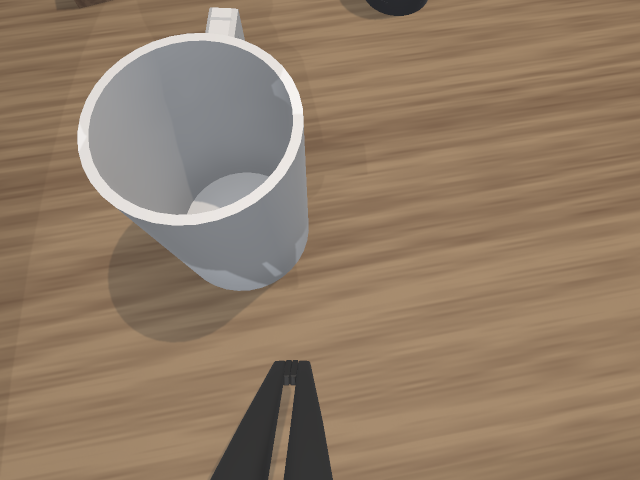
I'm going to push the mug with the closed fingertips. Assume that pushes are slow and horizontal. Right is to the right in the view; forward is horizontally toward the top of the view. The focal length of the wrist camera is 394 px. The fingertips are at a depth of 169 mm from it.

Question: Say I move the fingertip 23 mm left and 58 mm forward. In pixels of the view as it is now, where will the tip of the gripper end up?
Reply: (247, 235)

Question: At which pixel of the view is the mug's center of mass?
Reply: (229, 182)

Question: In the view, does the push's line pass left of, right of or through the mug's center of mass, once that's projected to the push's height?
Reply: Through it

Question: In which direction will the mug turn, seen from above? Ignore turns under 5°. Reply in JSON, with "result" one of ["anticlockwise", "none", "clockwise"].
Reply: {"result": "none"}
